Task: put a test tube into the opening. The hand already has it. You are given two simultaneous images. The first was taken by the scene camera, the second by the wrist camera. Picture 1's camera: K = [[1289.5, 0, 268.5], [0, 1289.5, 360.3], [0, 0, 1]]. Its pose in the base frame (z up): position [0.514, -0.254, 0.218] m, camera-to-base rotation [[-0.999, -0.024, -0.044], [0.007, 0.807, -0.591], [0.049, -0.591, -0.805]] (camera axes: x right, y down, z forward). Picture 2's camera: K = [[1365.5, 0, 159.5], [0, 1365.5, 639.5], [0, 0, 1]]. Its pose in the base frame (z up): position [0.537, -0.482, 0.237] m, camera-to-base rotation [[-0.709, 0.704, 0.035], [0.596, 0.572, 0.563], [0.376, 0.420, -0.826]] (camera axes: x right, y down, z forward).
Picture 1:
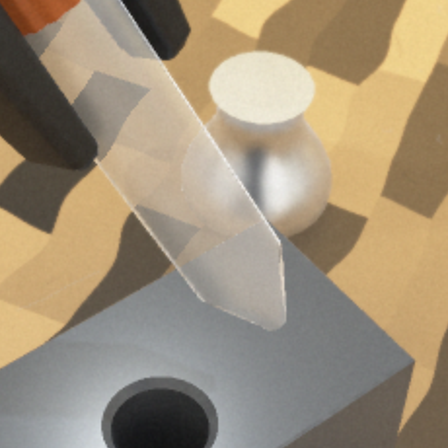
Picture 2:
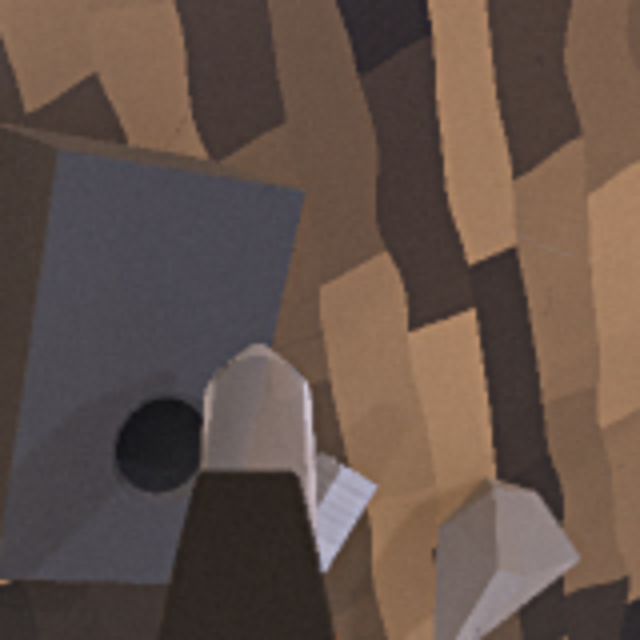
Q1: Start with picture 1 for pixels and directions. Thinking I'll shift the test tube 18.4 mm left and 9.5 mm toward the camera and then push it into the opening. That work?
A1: Not yet. Swing the test tube's tail end 29° right and 5° toward the camera, pivoting on its leading end. Then make that move, and push it straight in.
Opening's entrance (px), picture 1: [160, 423]
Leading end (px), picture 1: [275, 321]
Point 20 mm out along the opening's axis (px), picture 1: [157, 352]
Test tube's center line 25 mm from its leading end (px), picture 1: [202, 218]
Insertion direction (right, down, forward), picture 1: [-0.05, 0.59, 0.81]
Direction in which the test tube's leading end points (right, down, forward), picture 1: [0.43, 0.59, 0.68]
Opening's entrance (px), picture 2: [165, 448]
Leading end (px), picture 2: [257, 354]
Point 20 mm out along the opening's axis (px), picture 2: [215, 488]
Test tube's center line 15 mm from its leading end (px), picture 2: [257, 407]
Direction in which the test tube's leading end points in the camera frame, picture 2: [0.05, -0.66, 0.75]
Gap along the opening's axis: 16.5 mm
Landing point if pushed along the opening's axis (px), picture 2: [212, 329]
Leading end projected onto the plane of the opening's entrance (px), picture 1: [270, 380]

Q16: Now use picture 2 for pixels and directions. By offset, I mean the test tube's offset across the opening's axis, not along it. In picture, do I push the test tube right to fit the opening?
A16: No

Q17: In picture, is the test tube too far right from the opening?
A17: Yes
